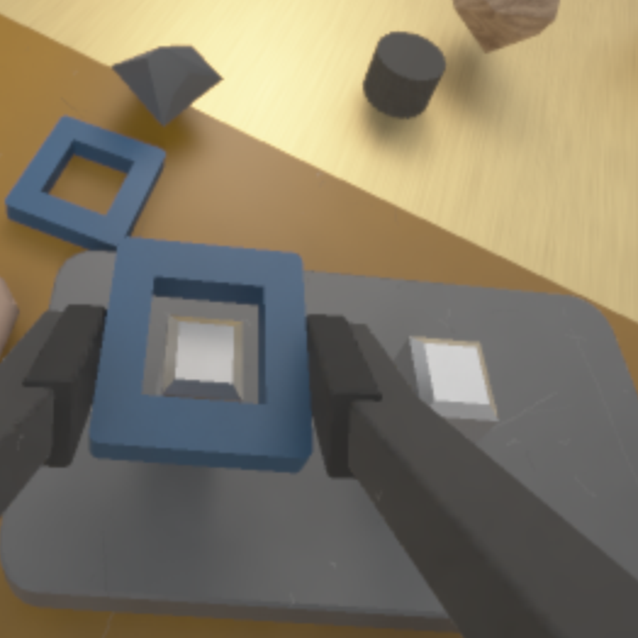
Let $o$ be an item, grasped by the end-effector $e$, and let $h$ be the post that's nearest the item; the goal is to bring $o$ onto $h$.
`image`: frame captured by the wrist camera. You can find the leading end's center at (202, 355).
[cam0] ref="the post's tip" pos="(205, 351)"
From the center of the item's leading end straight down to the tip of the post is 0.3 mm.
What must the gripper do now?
It's lined up and straight, so push it straight on.

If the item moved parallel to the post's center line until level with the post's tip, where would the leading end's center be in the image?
(202, 356)

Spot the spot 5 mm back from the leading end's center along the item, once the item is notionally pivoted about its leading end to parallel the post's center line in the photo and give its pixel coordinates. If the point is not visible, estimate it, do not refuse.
(205, 343)
